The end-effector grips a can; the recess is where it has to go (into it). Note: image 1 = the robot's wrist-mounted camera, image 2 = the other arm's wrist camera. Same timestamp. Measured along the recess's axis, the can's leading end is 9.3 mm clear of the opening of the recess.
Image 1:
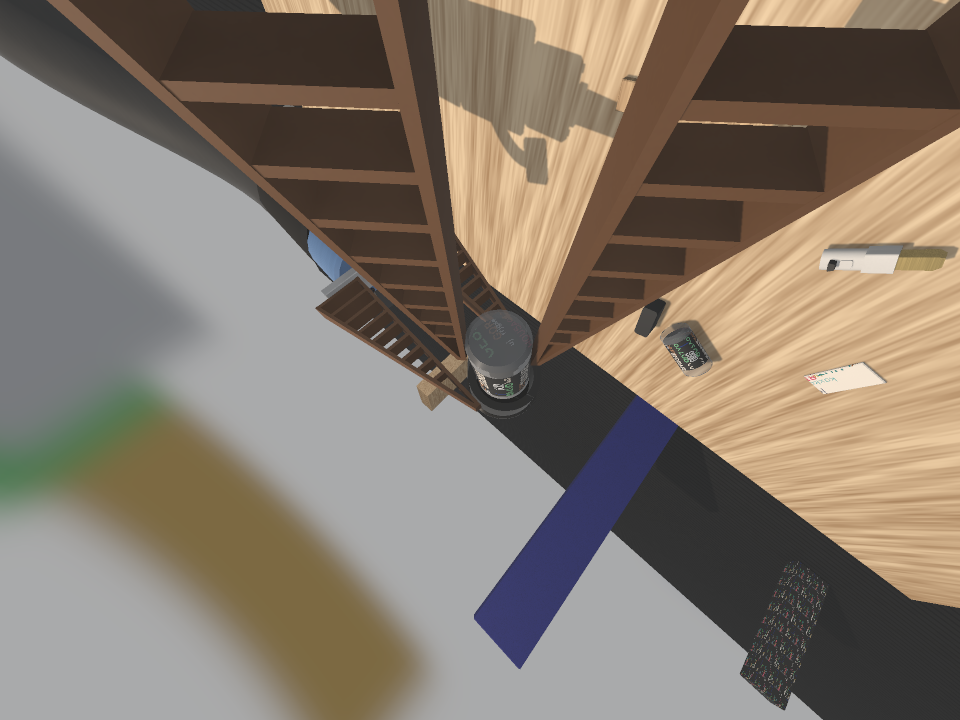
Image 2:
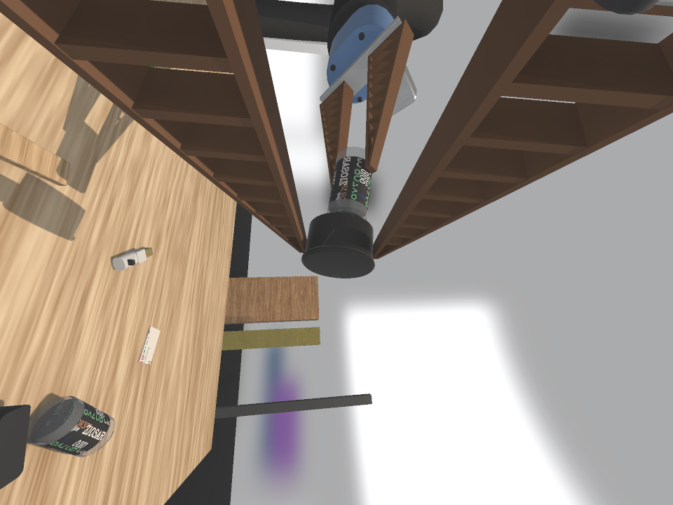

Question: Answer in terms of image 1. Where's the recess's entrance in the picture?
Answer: (504, 374)
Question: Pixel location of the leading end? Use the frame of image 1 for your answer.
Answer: (503, 374)
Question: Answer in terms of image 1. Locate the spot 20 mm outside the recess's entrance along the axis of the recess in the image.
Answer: (507, 364)
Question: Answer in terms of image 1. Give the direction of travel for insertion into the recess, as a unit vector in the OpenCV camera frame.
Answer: [0.02, 0.28, 0.96]
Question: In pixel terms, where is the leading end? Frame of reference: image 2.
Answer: (346, 220)
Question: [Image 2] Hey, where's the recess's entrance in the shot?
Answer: (341, 230)
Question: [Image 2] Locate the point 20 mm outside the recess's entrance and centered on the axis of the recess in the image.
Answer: (343, 205)
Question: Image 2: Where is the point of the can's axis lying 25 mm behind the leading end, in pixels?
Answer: (350, 188)
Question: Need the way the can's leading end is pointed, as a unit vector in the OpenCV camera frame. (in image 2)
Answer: [-0.15, 0.93, -0.33]
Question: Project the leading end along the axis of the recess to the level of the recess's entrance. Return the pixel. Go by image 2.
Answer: (345, 232)
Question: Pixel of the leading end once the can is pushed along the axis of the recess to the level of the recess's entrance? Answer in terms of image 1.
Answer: (502, 379)
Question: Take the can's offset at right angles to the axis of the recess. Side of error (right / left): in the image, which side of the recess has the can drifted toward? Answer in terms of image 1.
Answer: Left
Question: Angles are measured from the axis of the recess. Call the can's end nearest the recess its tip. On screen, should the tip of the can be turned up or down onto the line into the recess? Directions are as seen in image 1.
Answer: up
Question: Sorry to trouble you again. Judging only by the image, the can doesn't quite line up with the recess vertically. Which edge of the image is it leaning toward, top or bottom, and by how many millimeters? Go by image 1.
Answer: Bottom, 3 mm
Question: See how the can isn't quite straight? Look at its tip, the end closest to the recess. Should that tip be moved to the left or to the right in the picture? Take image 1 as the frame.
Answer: Left
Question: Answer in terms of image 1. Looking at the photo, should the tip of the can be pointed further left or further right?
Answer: It should be pointed further left.
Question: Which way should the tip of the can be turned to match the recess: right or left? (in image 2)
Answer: Right
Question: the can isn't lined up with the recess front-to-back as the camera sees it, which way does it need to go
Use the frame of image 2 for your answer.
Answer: forward, toward the camera
